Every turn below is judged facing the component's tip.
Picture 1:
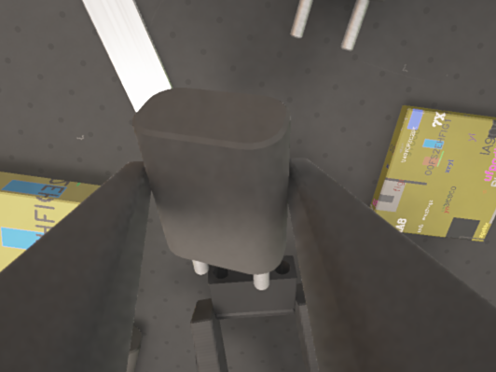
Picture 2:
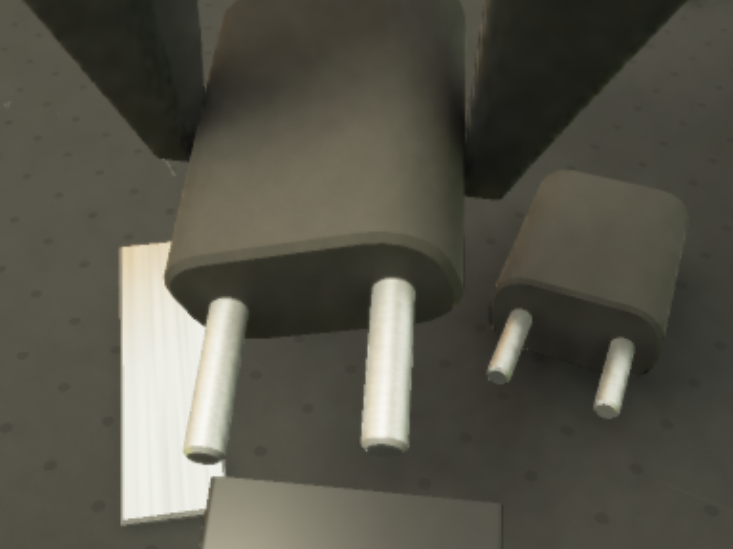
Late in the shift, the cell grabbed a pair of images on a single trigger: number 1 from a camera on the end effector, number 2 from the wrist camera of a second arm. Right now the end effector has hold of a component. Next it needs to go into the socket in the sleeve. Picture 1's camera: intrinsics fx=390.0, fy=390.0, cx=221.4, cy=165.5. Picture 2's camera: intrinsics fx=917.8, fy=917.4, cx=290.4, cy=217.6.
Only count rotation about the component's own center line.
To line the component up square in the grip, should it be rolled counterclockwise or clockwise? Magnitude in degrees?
20° clockwise
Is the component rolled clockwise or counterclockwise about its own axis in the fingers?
Counterclockwise
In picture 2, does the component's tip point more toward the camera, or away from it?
Toward
